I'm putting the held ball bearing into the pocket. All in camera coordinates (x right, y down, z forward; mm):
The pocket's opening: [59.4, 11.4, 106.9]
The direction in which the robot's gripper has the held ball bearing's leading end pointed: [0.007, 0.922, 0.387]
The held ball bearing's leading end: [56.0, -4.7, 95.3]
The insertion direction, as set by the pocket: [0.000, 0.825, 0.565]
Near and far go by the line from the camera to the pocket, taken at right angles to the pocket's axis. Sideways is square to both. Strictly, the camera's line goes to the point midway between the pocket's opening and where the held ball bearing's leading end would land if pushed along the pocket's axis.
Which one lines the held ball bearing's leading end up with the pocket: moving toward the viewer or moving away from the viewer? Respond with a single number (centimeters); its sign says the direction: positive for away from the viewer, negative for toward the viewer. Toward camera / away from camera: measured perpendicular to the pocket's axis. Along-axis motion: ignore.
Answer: 0.2
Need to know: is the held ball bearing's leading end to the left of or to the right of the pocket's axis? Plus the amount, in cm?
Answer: 0.2 cm left
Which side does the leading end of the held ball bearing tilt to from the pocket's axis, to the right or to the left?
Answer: right
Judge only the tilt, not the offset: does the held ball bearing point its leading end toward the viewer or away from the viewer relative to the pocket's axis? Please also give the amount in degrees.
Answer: 9° toward
